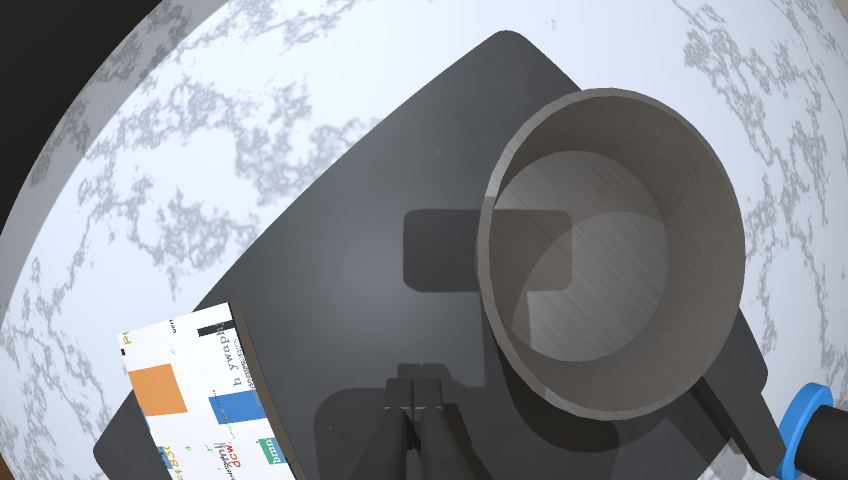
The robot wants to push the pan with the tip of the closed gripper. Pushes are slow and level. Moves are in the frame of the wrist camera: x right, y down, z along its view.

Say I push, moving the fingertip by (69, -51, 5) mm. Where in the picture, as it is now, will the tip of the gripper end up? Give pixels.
(584, 268)

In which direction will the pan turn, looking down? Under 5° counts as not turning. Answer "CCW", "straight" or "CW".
CW
